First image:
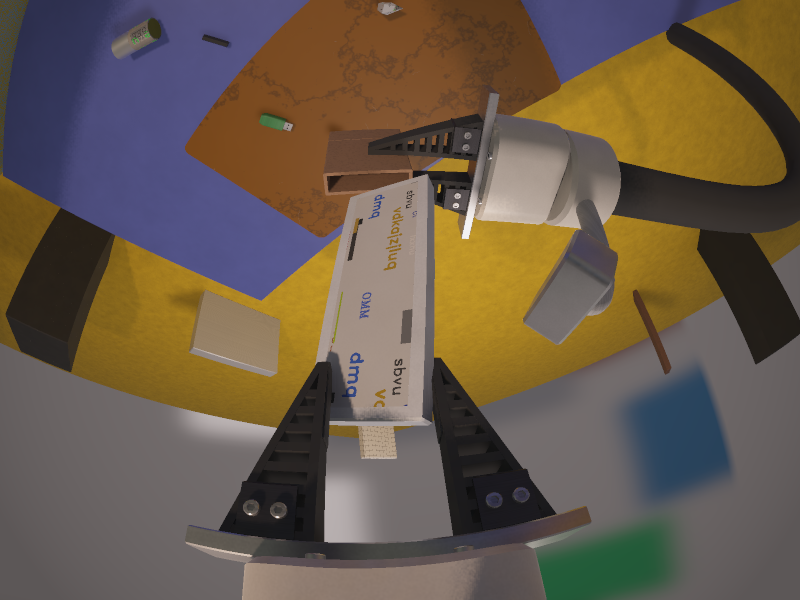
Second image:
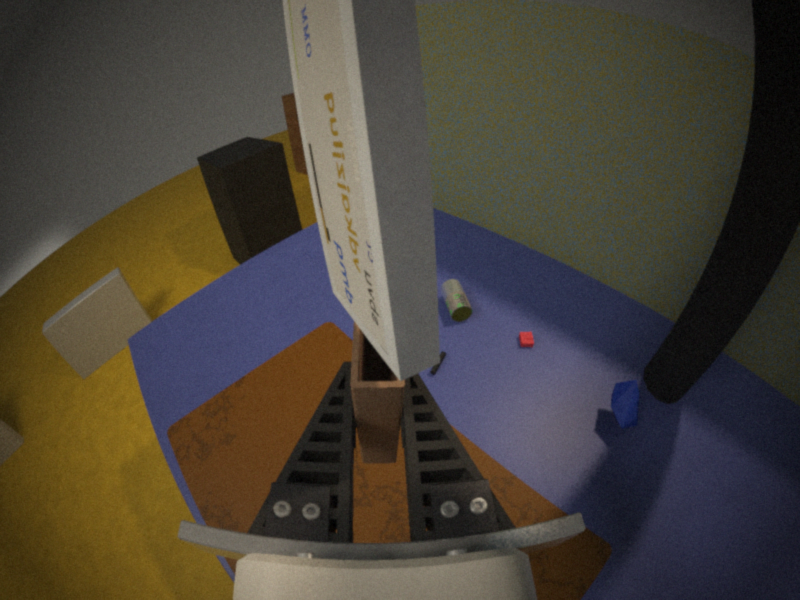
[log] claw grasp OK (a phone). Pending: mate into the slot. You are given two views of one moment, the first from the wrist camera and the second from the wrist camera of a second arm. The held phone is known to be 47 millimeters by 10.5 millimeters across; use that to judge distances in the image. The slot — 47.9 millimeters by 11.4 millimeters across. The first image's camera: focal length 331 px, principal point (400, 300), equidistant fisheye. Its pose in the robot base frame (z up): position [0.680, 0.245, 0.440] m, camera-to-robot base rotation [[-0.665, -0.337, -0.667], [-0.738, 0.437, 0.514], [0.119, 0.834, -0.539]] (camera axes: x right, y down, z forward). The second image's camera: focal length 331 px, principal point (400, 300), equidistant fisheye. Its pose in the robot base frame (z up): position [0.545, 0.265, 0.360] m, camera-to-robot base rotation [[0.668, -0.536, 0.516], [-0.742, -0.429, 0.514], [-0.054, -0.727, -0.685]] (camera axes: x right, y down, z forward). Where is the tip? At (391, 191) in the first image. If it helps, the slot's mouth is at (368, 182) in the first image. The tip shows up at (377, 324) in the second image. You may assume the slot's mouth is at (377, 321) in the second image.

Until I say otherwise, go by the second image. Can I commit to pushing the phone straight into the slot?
No. Swing the phone's rear end 8 deg right and 10 deg to the near side, pivoting on its tip. Twist it 26 deg clockwise, as seen from its rear end. Move the phone 12.5 mm to the far side. Then push it straight in.

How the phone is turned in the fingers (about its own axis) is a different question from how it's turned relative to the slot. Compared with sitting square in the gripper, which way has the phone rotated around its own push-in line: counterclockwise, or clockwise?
It has rotated counterclockwise, by 26 degrees.

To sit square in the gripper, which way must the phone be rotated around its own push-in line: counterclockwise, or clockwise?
It must be rotated clockwise, by 26 degrees.
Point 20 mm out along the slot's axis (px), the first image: (369, 200)
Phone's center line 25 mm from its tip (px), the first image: (387, 222)
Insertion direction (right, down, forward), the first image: [-0.11, -0.78, 0.62]
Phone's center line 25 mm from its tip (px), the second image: (364, 242)
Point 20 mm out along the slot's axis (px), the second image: (376, 273)
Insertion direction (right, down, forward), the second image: [-0.05, 0.74, 0.68]
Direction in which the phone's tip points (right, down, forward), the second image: [0.10, 0.83, 0.54]
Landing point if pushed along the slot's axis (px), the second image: (377, 350)
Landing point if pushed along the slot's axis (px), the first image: (389, 181)
